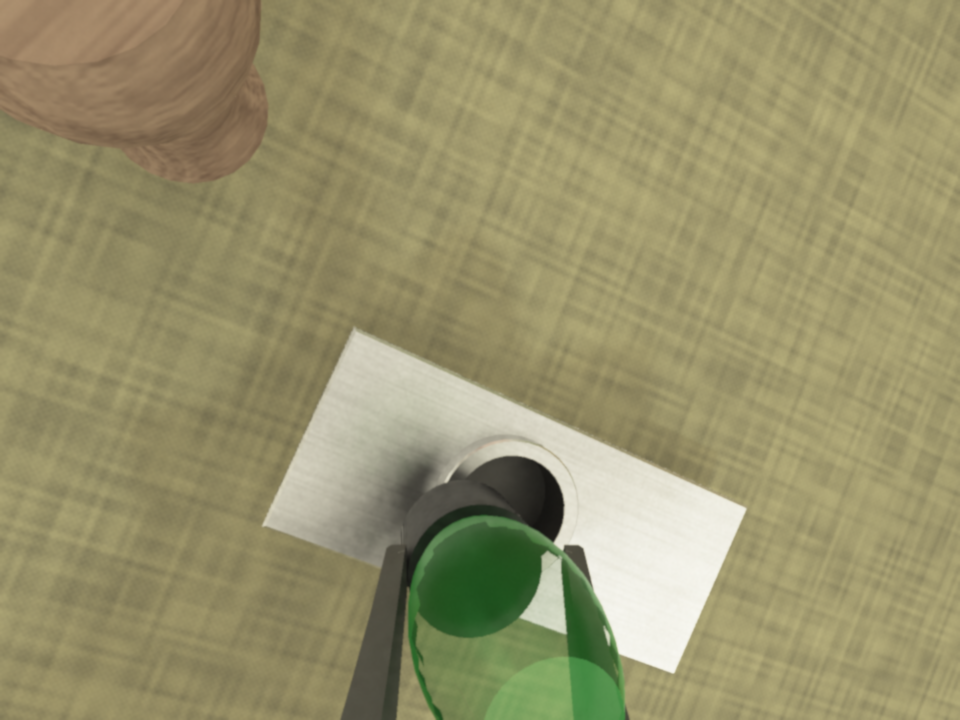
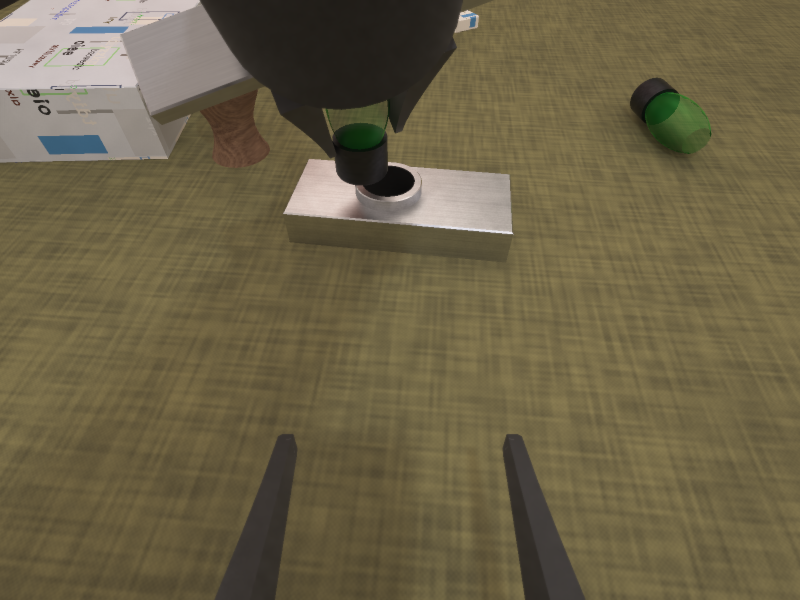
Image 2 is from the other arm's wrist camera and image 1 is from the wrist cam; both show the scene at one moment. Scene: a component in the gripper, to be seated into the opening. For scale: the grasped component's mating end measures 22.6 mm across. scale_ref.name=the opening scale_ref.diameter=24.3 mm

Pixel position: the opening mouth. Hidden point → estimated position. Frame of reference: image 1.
[509, 512]
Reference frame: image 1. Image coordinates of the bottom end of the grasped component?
[459, 536]
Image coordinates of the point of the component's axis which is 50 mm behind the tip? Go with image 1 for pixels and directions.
[539, 699]
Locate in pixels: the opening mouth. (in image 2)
[388, 180]
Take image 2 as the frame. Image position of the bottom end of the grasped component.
[362, 170]
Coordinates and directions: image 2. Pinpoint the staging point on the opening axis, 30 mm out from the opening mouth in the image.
[387, 117]
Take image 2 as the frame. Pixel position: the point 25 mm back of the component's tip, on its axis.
[358, 116]
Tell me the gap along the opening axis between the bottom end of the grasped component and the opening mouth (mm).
8.2 mm
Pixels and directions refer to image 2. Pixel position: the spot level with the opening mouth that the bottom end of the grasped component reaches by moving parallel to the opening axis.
[363, 186]
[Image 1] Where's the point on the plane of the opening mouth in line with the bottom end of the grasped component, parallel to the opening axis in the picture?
[452, 522]
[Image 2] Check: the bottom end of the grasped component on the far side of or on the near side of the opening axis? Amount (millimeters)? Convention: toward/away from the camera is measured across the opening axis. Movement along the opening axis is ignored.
near side, 4.0 mm
